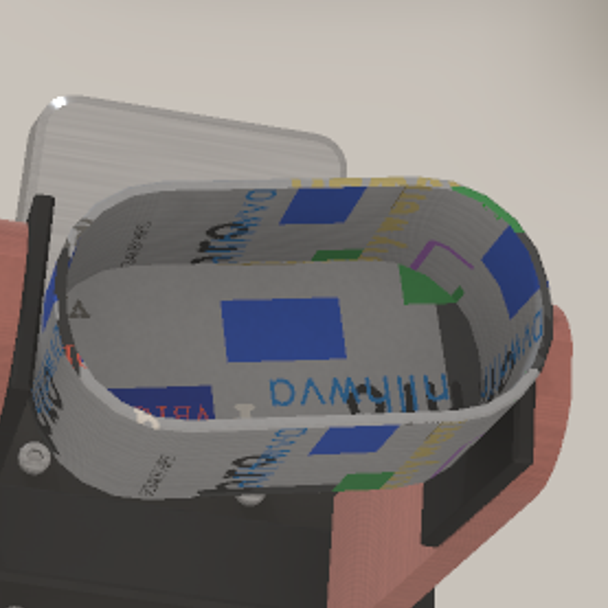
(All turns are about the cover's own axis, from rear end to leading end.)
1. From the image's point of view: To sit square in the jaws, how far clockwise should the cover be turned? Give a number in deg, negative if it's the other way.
+11

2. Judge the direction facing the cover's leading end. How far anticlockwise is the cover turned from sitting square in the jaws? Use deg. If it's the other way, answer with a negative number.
+11
